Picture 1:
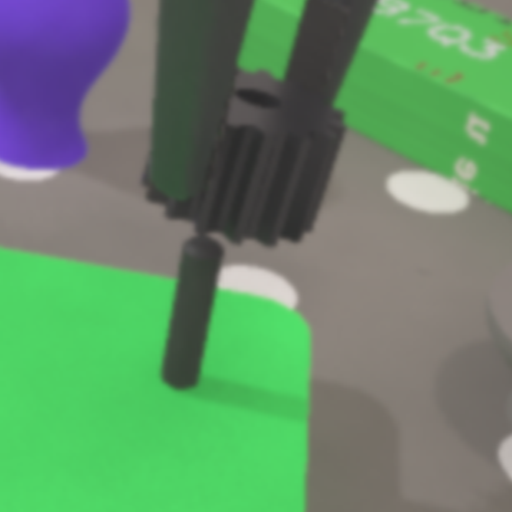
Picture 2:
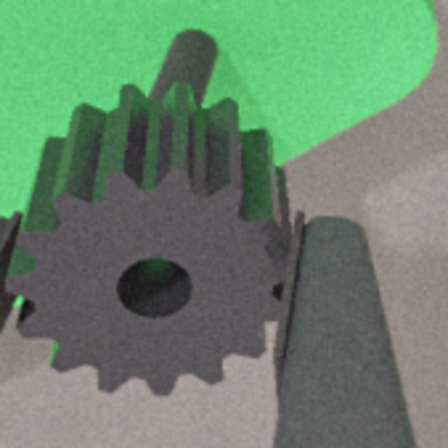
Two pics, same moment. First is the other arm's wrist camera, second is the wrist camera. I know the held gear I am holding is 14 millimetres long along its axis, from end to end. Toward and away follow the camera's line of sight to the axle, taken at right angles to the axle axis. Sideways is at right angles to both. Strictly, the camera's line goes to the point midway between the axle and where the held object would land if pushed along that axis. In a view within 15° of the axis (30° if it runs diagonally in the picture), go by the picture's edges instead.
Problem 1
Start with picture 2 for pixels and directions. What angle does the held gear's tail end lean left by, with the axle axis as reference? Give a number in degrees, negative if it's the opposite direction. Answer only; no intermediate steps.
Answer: -8
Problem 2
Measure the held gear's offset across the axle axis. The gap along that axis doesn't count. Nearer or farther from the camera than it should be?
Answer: farther
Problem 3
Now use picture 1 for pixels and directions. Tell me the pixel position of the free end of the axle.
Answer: [204, 242]
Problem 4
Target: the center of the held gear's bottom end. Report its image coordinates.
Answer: [226, 203]
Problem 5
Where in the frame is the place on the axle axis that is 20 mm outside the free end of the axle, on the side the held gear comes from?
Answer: [230, 102]
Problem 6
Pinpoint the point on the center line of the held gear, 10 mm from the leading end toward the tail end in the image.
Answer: [248, 131]
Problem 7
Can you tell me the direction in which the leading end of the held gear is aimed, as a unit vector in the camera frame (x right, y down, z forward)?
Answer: [-0.18, 0.87, 0.46]
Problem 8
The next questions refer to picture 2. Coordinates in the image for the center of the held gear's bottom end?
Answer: [162, 189]
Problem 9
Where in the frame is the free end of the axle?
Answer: [159, 143]
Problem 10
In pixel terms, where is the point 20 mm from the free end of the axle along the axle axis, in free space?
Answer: [113, 267]
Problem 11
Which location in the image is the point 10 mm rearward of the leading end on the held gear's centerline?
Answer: [157, 255]
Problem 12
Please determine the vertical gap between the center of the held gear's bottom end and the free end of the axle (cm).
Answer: 0.6 cm
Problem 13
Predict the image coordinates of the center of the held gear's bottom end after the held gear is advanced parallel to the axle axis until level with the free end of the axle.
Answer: [173, 156]
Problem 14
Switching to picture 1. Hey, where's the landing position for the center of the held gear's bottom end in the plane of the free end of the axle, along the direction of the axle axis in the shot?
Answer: [218, 244]
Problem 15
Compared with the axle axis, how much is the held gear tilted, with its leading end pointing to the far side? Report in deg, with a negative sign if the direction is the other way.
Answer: -6
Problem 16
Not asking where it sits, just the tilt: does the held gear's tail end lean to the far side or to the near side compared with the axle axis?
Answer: far side
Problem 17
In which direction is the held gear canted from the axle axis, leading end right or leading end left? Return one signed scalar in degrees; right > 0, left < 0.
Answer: -5
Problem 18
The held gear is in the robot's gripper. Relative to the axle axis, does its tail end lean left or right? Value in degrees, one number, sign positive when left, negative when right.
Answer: -5
